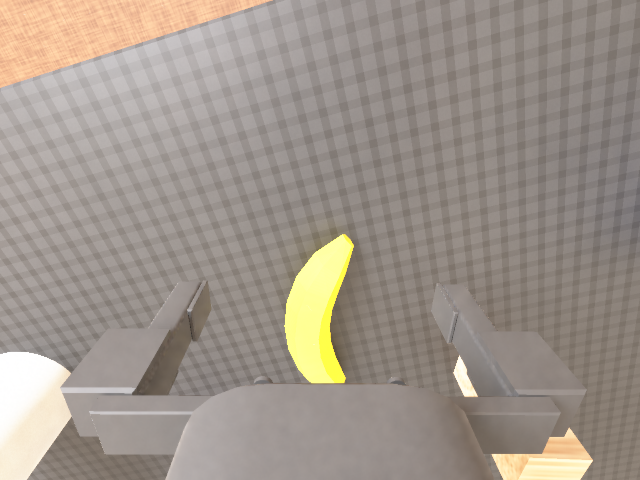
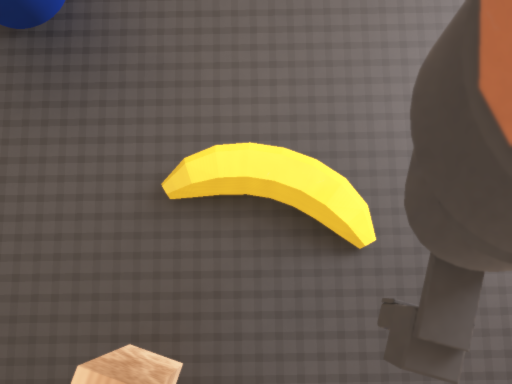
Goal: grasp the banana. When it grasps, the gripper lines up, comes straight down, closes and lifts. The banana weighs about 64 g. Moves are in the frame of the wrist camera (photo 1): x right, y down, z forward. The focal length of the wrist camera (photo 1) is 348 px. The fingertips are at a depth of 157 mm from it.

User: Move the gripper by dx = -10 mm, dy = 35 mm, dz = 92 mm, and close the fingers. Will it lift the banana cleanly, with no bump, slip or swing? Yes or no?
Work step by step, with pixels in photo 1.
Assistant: Open fingertips: [237, 323] and [378, 324]
Their height above the table: 11 mm
Way in: clear.
The fingers overlap it by 17 mm from their tips.
Width at the pads: 32 mm
Once gripped, the pads press on it head-on.
Weight: about 64 g
Center of mass: [315, 325], 6 mm horizontally from the middle of where it's gripped
The pads can hold that.
Answer: Yes

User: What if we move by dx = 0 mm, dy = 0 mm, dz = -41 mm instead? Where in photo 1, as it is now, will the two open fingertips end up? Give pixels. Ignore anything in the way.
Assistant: [170, 314] and [472, 316]

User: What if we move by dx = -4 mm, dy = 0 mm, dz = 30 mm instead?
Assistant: [220, 285] and [408, 287]
